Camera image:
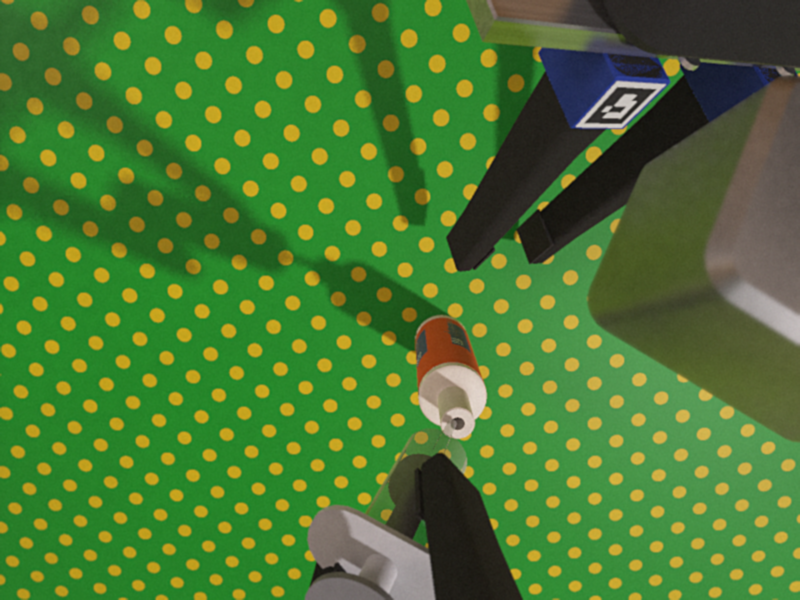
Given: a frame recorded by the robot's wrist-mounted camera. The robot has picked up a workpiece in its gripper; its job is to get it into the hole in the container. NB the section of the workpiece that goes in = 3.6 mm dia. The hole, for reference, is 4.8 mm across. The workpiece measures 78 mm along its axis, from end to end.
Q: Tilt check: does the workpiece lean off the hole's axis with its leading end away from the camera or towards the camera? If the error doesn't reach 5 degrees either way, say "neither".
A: neither
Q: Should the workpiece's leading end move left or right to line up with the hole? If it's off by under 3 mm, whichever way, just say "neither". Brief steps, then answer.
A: Leading end at (452,423), hole at (457,423)
Gap along the axis ≈ 1.4 mm
Pushed straight in, it lands at (451,421)
Its miss has a component of 5.2 px left
Scale that way ≈ 3.05 px/mm
Offset = 5.2 / 3.05 = 1.7 mm
Answer: neither
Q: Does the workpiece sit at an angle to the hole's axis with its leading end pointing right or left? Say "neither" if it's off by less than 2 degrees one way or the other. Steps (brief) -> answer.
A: Leading end at (452,423)
50 mm back along its center line: (401,527)
If it were straight, that would be at (469,524)
The difference has a component of 69.0 px left
At about 4.14 px/mm, that's 69.0 / 4.14 = 16.7 mm
Its tail end leans asin(16.7 / 50) = 20° that way, so its leading end points right
Answer: right
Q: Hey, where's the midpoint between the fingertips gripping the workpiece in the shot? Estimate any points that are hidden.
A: (400,517)
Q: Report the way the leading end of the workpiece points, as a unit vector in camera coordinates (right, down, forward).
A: [0.33, -0.31, 0.89]
